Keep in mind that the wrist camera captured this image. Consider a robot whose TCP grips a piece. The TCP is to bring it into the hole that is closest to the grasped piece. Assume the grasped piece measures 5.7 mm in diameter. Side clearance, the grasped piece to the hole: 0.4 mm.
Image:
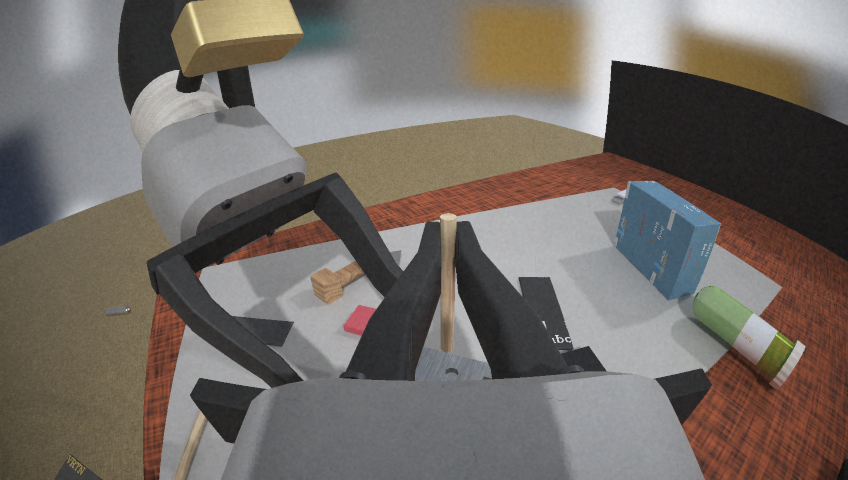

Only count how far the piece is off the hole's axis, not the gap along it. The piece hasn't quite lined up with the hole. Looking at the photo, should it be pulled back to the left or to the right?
It should be pulled back to the right.
